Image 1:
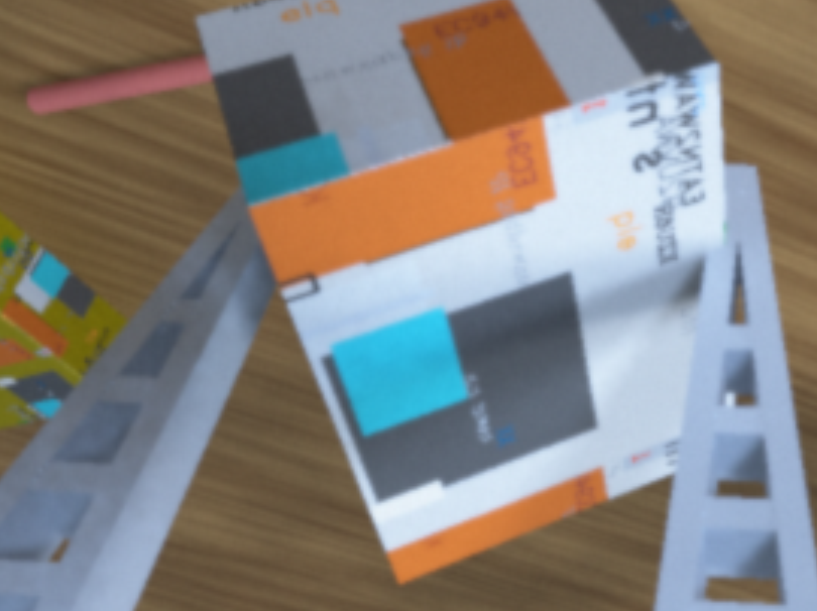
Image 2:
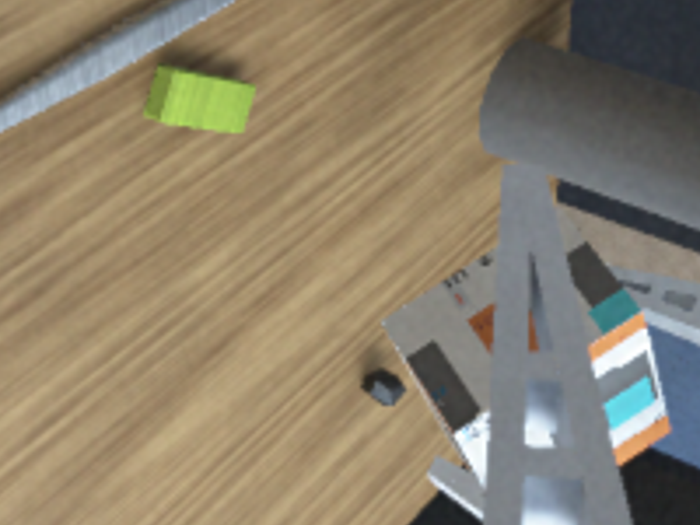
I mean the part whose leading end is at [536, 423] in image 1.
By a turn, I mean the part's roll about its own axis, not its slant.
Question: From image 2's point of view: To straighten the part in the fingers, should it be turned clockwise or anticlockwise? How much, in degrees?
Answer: 30 deg anticlockwise
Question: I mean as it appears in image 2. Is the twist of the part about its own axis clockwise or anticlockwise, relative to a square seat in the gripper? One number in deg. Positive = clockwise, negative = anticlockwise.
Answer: +30
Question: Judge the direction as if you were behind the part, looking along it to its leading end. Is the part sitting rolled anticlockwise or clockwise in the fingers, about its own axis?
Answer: Anticlockwise
